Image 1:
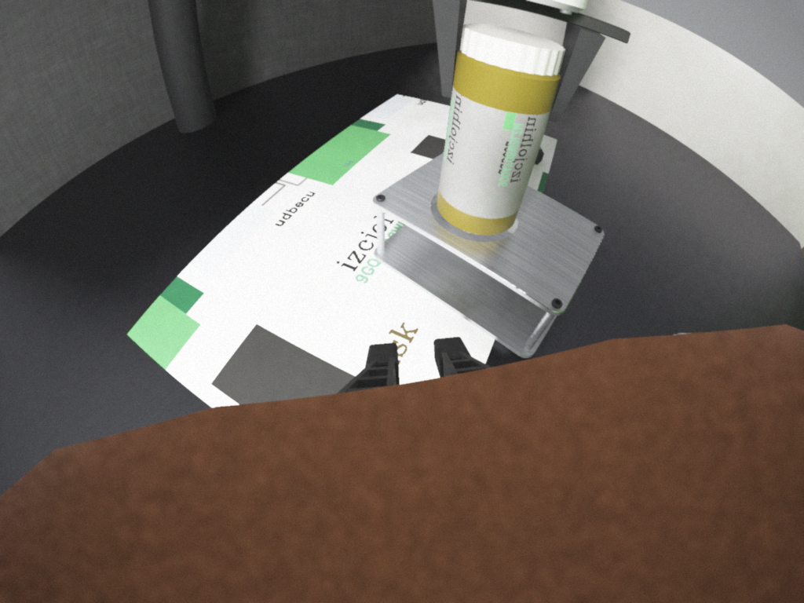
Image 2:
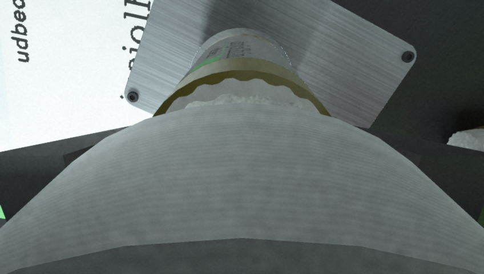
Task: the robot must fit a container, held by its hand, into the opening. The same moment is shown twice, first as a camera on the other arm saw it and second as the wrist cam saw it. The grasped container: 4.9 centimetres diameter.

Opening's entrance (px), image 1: [475, 210]
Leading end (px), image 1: [476, 209]
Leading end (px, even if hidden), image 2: [241, 82]
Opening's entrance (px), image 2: [240, 83]
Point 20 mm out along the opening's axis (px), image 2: [240, 93]
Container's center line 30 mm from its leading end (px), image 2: [241, 98]
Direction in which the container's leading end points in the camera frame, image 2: [0.00, -0.40, 0.92]
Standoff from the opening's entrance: 0.3 mm
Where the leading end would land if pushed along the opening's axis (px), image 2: [242, 82]
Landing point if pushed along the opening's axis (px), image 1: [476, 210]
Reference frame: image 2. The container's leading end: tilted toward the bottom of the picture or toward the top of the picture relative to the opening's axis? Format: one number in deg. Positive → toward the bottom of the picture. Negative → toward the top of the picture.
0
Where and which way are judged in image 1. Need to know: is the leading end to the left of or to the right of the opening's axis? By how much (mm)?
Right, 0.5 mm
